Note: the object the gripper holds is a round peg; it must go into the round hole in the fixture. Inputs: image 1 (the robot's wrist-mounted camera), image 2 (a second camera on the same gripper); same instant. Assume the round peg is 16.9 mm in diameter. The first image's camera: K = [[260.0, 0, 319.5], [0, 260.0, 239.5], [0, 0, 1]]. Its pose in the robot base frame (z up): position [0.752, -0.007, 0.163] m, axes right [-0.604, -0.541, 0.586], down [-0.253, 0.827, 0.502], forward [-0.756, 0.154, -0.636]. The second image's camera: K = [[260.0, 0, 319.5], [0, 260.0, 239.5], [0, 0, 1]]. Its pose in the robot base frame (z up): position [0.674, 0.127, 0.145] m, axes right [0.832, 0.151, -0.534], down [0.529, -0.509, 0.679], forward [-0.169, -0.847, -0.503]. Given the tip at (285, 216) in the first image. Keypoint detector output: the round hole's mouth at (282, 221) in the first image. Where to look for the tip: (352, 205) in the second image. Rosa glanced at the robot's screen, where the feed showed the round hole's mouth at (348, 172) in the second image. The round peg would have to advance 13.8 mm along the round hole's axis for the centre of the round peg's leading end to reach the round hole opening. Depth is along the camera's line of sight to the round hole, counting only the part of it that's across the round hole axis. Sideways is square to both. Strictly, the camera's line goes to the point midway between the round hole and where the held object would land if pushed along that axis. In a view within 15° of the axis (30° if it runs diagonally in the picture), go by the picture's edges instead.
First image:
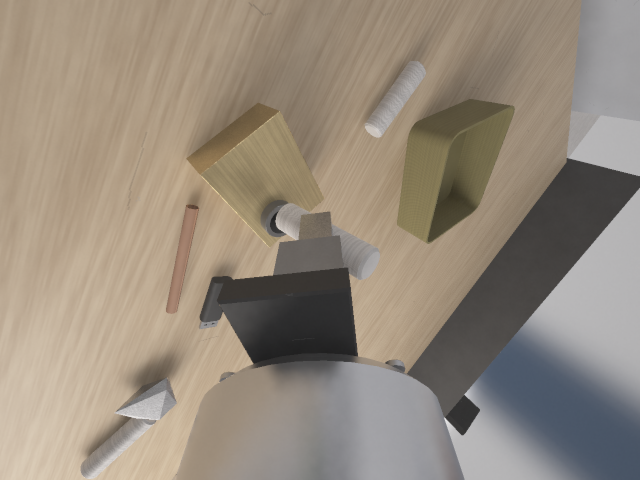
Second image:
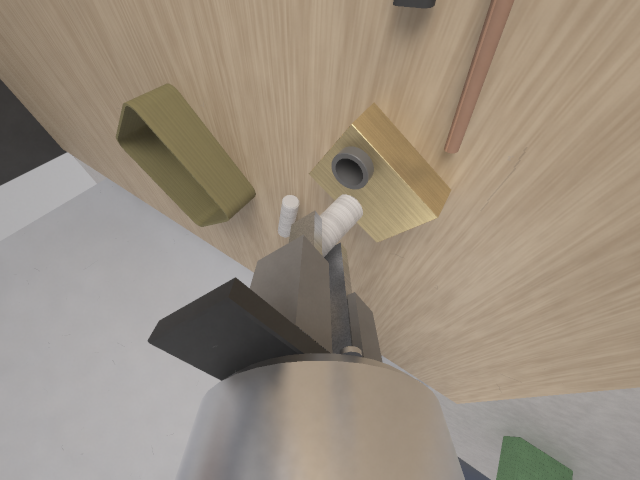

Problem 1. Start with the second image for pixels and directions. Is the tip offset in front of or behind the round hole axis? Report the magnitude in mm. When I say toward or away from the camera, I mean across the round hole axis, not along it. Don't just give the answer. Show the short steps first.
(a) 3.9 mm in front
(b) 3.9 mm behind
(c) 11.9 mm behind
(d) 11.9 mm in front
The second image: tip at (352, 205), round hole at (348, 172)
The first image: tip at (285, 216), round hole at (282, 221)
Let g be the gap along the axis, d the offset away from the second image's camera, and s the offset to the right in the second image
s ≈ 13.1 mm
In the second image it looks 11.9 mm out along the axis: 0.7 g + 0.71 d - 0.04 s = 11.9
In the first image it looks -3.6 mm across the axis (down is positive): -1.0 d + 0.02 s = -3.6
Solving: g = 13.8 mm, d = 3.9 mm
Answer: b
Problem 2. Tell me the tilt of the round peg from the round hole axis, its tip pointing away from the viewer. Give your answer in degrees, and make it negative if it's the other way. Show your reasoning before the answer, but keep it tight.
If it were straight, the round peg would be seen about 49° from end-on
It's seen about 58° from end-on
Its tail end leans 58 - 49 = 9° away from the viewer, so its tip points toward the viewer
Answer: -9
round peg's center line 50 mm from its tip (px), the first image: (354, 255)
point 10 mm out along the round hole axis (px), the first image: (290, 228)
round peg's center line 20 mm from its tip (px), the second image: (329, 228)
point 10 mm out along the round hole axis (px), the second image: (340, 182)
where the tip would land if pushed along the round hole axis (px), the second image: (363, 190)
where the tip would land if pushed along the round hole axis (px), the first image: (274, 206)
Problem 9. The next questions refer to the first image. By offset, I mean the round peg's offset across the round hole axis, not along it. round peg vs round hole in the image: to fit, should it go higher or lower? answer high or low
low
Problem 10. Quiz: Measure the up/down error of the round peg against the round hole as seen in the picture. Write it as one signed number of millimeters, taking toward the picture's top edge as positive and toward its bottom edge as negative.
+3.8 mm
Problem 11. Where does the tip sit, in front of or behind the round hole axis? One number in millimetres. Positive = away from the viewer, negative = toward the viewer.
-13.2
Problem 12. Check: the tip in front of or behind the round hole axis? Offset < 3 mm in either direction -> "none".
in front
